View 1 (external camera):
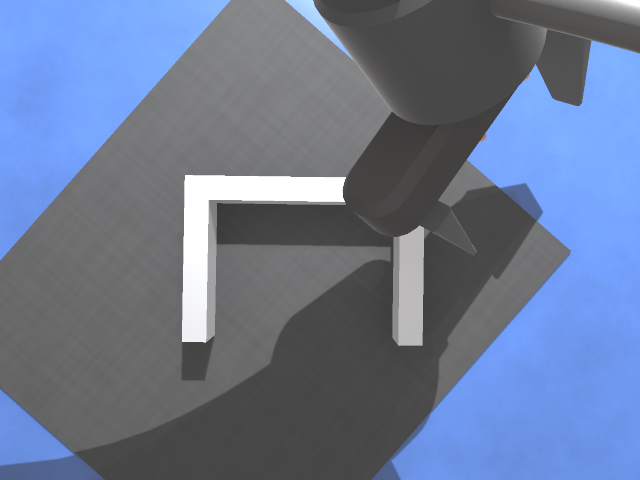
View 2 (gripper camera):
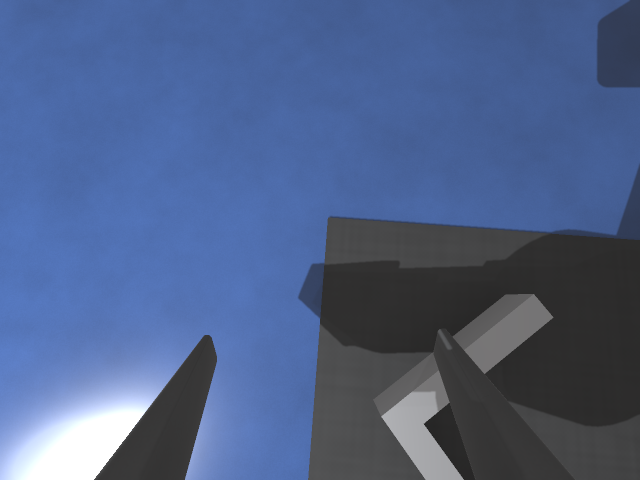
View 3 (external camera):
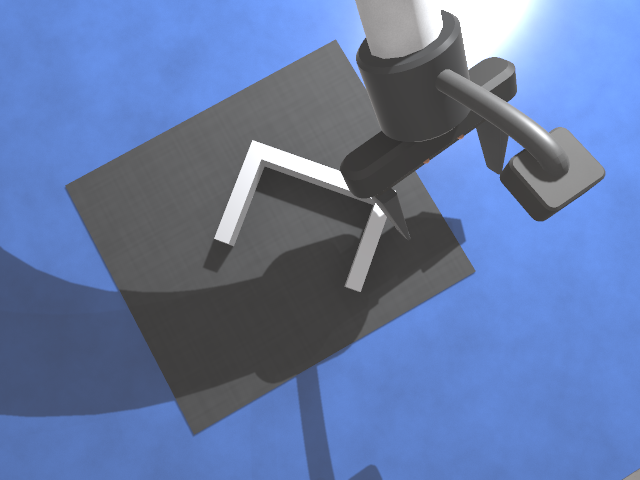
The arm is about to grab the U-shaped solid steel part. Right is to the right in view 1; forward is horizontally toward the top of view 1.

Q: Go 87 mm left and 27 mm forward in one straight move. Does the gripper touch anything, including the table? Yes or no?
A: No
